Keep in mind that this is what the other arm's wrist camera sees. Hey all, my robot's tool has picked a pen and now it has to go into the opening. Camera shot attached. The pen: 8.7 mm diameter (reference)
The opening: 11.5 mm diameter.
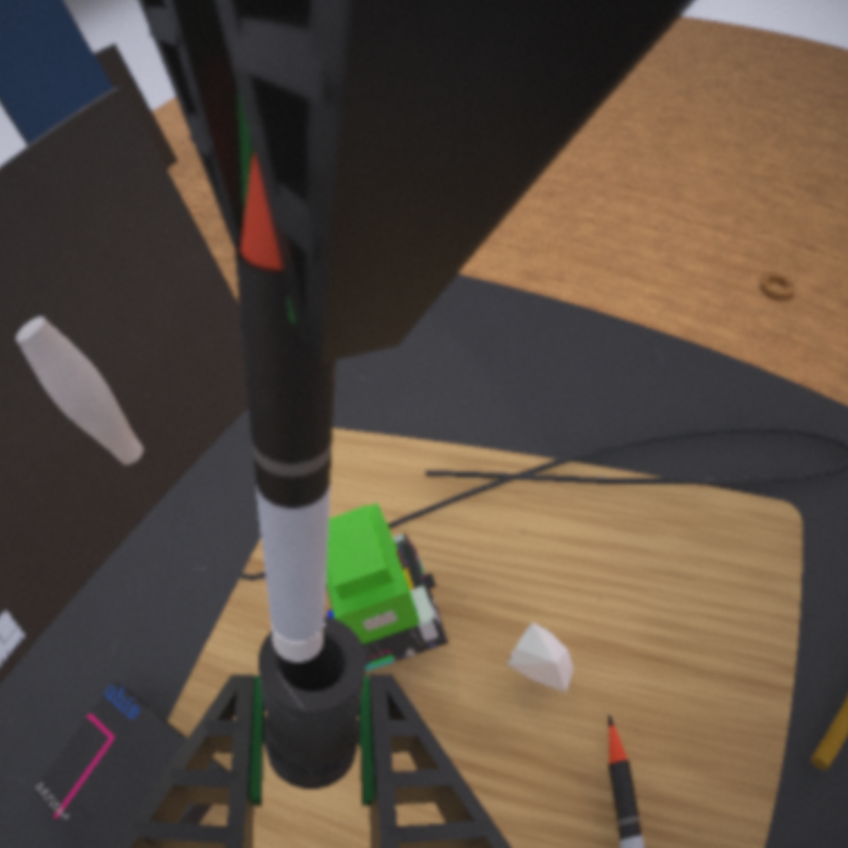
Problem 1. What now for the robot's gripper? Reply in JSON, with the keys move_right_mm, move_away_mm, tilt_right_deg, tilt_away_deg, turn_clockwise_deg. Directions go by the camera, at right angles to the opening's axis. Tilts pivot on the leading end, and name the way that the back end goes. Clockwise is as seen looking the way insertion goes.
{"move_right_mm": 2.4, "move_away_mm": -3.7, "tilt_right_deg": 0, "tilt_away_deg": 4, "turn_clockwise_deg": 0}
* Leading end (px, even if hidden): (298, 641)
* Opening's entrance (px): (312, 660)
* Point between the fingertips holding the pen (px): (305, 289)
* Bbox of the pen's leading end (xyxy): [279, 624, 316, 658]
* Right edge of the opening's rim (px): (345, 659)
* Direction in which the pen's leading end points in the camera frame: [0.00, 0.57, 0.82]
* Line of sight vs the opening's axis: 26 deg
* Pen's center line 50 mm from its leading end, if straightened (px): (291, 426)
